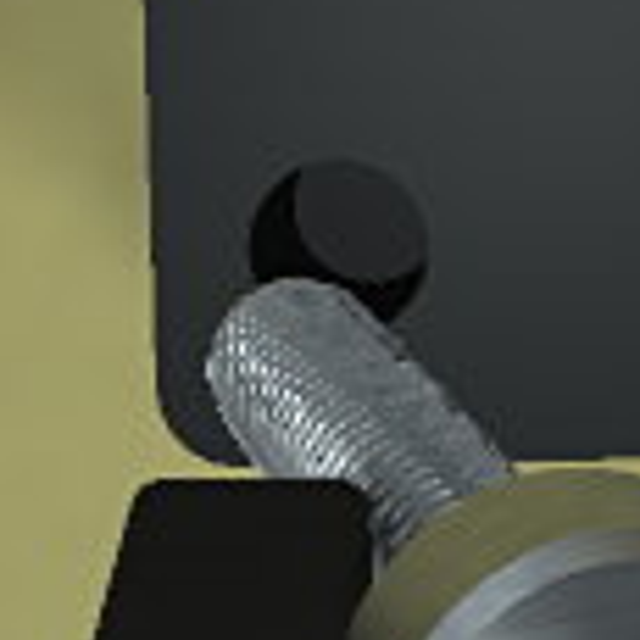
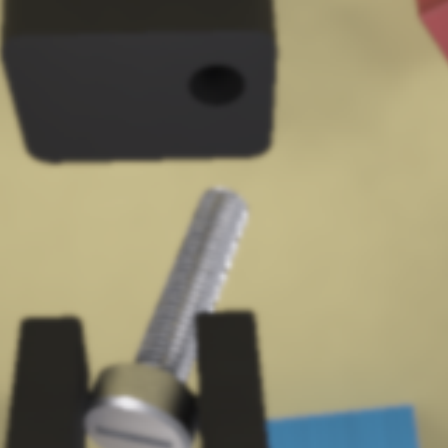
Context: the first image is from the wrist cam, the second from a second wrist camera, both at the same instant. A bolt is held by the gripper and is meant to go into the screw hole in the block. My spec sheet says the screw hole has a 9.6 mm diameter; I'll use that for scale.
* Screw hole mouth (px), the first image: (338, 248)
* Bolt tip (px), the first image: (292, 360)
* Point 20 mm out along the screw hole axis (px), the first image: (305, 293)
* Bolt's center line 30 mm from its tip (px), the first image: (486, 599)
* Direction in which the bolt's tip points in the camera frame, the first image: [-0.32, -0.24, 0.91]
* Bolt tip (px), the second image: (224, 205)
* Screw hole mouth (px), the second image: (216, 85)
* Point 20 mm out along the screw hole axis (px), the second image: (222, 183)
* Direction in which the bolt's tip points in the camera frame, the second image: [0.24, -0.81, 0.53]
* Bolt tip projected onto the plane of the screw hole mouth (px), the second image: (217, 75)
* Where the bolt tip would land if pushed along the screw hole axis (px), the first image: (337, 291)

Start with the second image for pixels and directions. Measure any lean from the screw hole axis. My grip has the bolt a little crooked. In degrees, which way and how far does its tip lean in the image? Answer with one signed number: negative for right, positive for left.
-18°

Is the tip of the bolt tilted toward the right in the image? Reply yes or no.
yes

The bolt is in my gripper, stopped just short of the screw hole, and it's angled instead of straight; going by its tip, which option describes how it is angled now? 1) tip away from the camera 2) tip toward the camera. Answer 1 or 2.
1

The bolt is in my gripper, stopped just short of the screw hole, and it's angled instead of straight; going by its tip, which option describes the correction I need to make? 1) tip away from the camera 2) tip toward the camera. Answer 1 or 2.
2

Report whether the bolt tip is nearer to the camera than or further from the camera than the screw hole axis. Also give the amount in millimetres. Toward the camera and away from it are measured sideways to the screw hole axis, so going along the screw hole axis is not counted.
Nearer, 2 mm

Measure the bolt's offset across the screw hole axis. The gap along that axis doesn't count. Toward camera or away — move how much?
2 mm away from the camera.
